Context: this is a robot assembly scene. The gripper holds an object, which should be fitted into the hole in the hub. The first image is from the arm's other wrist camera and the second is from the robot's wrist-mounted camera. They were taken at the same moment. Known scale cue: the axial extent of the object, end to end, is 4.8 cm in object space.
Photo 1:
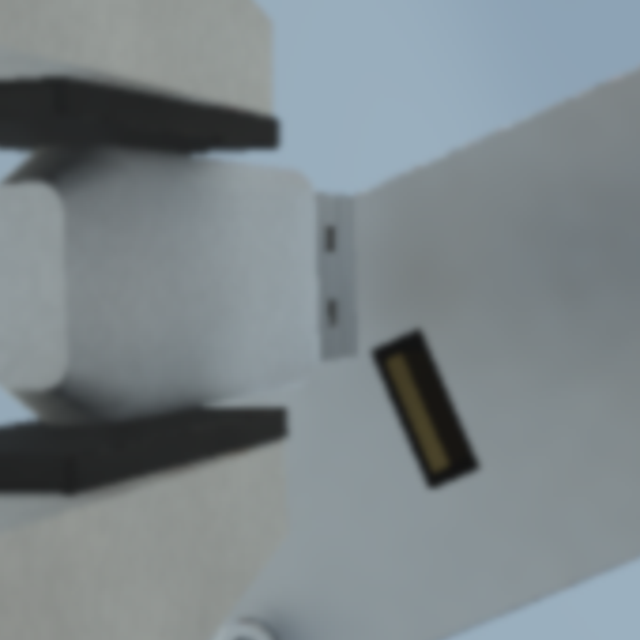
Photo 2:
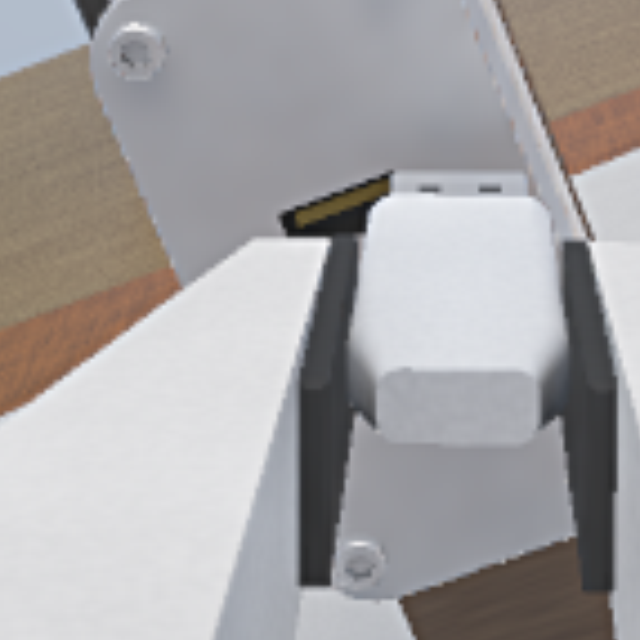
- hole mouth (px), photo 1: x=424, y=409
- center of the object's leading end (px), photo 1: x=328, y=276
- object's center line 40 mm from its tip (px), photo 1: x=88, y=284
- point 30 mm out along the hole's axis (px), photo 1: x=317, y=443
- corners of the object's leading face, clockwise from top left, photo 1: x=299, y=197, x=354, y=195, x=359, y=355, x=303, y=357
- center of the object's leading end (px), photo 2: x=459, y=196
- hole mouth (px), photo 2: x=346, y=214
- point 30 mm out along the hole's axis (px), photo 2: x=325, y=346
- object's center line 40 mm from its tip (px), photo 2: x=458, y=362
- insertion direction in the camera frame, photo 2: [0.01, -0.18, 0.98]
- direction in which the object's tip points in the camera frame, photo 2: [0.01, -0.13, 0.99]
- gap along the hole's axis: 8.8 mm
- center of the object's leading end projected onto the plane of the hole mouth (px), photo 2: x=459, y=164
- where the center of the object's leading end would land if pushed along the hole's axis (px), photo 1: x=359, y=276
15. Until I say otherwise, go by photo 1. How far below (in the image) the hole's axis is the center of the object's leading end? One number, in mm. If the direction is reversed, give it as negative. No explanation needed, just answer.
-10.5
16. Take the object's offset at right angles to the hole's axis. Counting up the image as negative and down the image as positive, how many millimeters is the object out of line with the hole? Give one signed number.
-10.5 mm
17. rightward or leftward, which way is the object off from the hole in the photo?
leftward
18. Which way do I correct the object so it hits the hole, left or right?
right
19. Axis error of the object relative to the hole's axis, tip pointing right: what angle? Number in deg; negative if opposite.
3
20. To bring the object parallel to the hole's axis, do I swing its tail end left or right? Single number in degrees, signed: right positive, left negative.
3
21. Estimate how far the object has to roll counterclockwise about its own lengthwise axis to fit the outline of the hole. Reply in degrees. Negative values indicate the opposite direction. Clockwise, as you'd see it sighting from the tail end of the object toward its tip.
22
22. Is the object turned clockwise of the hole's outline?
Yes.
